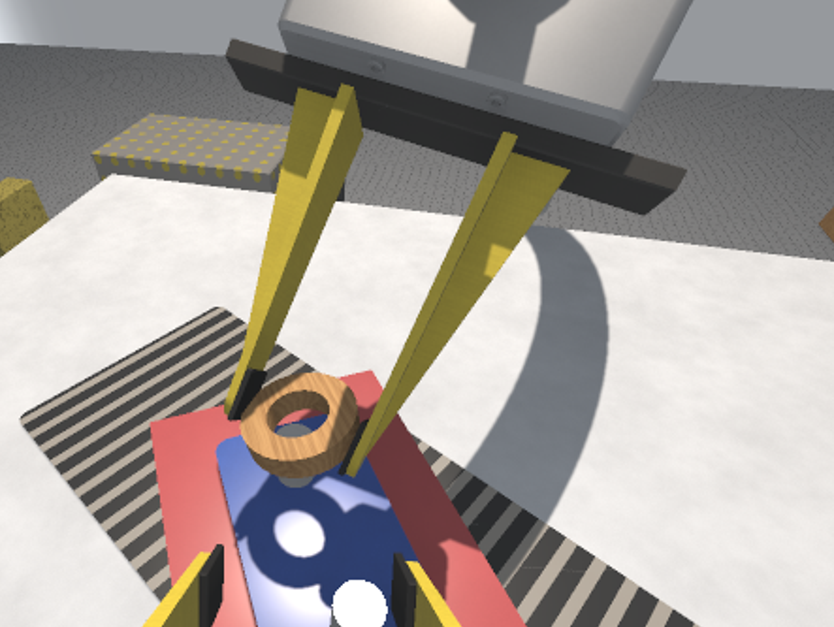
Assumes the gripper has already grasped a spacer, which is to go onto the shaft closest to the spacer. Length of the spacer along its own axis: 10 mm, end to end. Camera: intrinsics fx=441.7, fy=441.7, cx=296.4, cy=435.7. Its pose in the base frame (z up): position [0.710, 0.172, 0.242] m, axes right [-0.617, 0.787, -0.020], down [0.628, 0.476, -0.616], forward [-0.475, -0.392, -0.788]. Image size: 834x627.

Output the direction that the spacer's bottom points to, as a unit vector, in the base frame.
[-0.07, 0.19, -0.98]
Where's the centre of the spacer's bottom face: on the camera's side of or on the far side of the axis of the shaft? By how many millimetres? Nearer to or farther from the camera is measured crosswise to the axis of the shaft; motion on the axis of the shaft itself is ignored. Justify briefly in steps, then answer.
Bottom at (303, 431), shaft at (294, 439)
Gap along the axis ≈ 19.0 mm
Pushed straight on, it lands at (303, 462)
Its miss has a component of 23.4 px towards the camera
Scale that way ≈ 2.06 px/mm
Offset = 23.4 / 2.06 = 11.4 mm
Answer: 11.4 mm to the camera's side
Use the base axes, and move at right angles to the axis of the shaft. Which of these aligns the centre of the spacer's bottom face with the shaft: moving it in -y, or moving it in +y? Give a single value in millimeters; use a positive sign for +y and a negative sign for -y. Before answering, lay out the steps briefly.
Move right ≈ -3.4 mm, along [-0.63, 0.77, 0.00]
Move away from the camera ≈ 11.3 mm, along [-0.77, -0.63, 0.00]
y: -3.4 × 0.77 + 11.3 × -0.63 = -9.7 mm
Answer: -9.7
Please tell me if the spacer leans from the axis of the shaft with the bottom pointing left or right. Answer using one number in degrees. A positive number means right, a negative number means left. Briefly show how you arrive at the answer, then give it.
Bottom at (303, 431)
10 mm back along its center line: (297, 412)
If it were straight, that would be at (303, 413)
The difference has a component of 5.7 px left
At about 3.0 px/mm, that's 5.7 / 3.0 = 1.9 mm
Its rear end leans asin(1.9 / 10) = 11° that way, so its bottom points right
Answer: 11
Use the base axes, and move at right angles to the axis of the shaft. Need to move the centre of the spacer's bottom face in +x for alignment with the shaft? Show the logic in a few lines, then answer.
Move right ≈ -3.4 mm, along [-0.63, 0.77, 0.00]
Move away from the camera ≈ 11.3 mm, along [-0.77, -0.63, 0.00]
x: -3.4 × -0.63 + 11.3 × -0.77 = -6.6 mm
Answer: no
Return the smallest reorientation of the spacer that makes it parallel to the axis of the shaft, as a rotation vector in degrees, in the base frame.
[-11, -4, 0]
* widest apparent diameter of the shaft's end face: 41 px
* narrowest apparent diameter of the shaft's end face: 33 px
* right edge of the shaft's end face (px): (315, 439)
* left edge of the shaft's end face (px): (273, 440)
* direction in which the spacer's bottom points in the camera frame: [0.21, 0.65, 0.73]
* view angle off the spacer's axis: 43°
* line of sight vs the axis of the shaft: 38°
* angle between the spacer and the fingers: 51°
